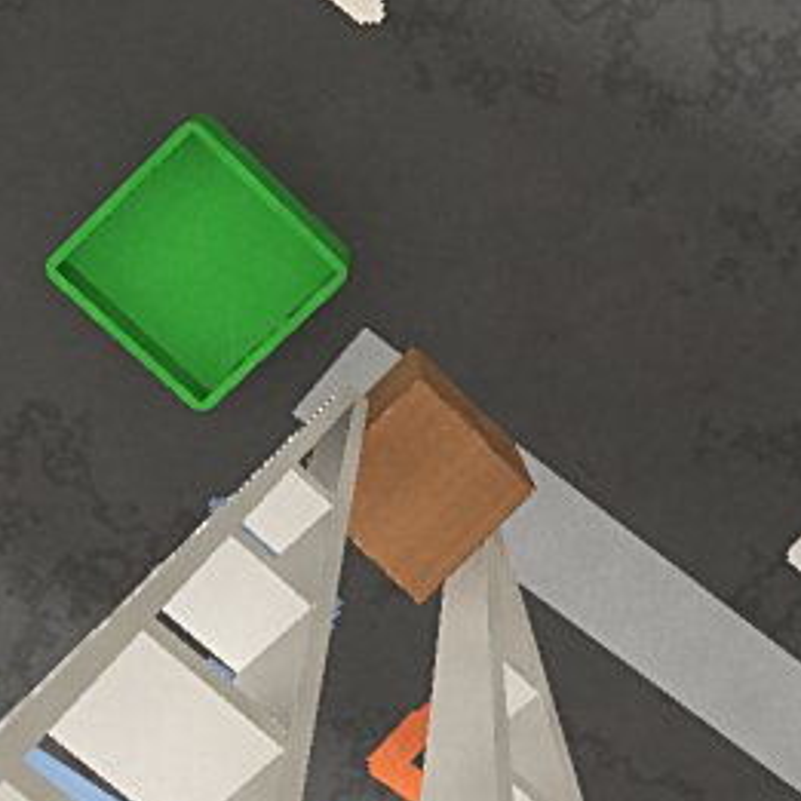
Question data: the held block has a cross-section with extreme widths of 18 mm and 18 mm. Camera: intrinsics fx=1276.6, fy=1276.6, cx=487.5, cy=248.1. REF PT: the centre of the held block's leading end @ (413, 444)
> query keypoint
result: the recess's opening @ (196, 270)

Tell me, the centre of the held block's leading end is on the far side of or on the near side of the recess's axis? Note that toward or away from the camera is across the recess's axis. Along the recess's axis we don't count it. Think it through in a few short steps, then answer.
Leading end at (413, 444), recess at (196, 270)
Gap along the axis ≈ 7.8 mm
Pushed straight in, it lands at (415, 421)
Its miss has a component of 78.2 px to the far side
Scale that way ≈ 7.33 px/mm
Offset = 78.2 / 7.33 = 10.7 mm
Final answer: far side

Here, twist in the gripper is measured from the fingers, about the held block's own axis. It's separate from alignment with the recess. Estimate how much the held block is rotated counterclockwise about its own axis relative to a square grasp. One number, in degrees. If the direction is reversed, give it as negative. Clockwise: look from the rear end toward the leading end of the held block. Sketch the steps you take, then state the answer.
Across its leading end, its midline runs from (362, 495) to (464, 394)
Square in the fingers, that would run from (363, 495) to (464, 393)
So it's rolled about 0°
Final answer: 0

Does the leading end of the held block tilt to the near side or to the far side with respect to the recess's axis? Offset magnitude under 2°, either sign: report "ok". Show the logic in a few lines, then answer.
Leading end at (413, 444)
20 mm back along its center line: (420, 487)
If it were straight, that would be at (409, 516)
The difference has a component of 29.9 px to the near side
At about 8.42 px/mm, that's 29.9 / 8.42 = 3.6 mm
Its rear end leans asin(3.6 / 20) = 10° that way, so its leading end points to the far side
Final answer: far side
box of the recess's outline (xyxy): [53, 130, 338, 403]
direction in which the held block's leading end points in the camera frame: [-0.09, -0.08, 0.99]
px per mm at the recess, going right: 8.0
